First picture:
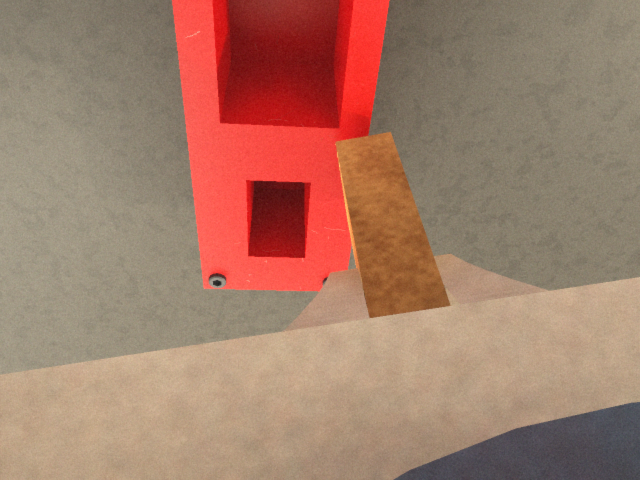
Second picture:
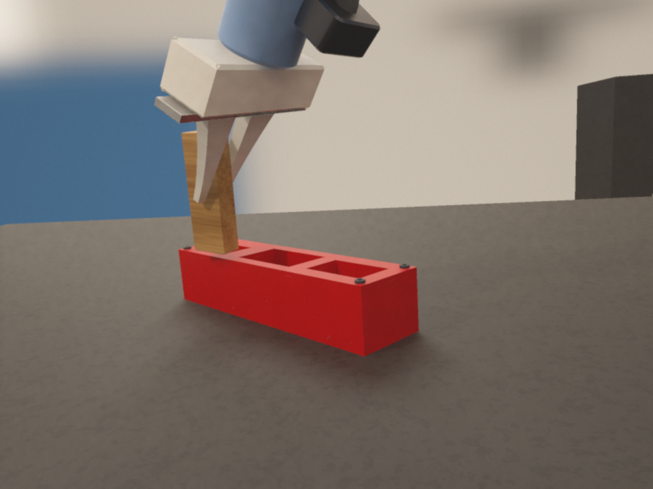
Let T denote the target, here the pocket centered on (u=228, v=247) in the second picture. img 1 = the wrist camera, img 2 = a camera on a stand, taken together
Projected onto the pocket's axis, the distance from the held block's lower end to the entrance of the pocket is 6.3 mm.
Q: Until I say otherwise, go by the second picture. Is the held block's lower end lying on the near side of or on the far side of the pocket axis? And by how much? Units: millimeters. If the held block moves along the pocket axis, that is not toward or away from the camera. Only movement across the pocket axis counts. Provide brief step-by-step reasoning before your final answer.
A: The second picture: tip at (216, 249), pocket at (228, 247)
The first picture: tip at (367, 179), pocket at (277, 221)
Let g be the gap along the axis, d the offset away from the second picture's camera, and s the offset to the right in the second picture
s ≈ -9.3 mm
In the second picture it looks -0.5 mm out along the axis: 0.98 g + 0.19 d = -0.5
In the first picture it looks 26.7 mm across the axis (right is positive): -0.54 d - 0.84 s = 26.7
Solving: g = 6.3 mm, d = -35.0 mm
=> 35.0 mm to the near side
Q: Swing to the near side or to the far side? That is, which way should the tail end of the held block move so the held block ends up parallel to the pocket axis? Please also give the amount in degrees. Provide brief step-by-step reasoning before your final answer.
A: If it were straight, the held block would be seen about 79° from end-on
It's seen about 74° from end-on
Its tail end leans 79 - 74 = 5° to the near side, so its tip points to the far side
=> 5° to the far side
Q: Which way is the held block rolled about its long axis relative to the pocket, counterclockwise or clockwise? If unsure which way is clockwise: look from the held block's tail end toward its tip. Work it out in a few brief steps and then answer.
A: Across its tip, its midline runs from (202, 247) to (231, 251)
Matched to the pocket, that would run from (205, 246) to (228, 253)
So it's rolled about 13° counterclockwise
=> Counterclockwise
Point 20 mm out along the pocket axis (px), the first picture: (276, 264)
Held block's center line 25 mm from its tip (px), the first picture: (381, 231)
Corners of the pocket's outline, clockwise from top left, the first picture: (246, 180), (310, 182), (305, 258), (248, 256)
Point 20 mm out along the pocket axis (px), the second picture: (226, 223)
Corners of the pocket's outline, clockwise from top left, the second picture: (206, 248), (226, 243), (251, 247), (230, 252)
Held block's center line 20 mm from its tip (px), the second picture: (214, 224)
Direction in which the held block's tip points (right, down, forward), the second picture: [0.05, 0.96, 0.28]
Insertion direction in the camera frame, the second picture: [0.06, 0.98, 0.20]
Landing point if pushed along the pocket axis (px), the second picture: (217, 257)
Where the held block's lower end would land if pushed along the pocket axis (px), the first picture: (366, 166)
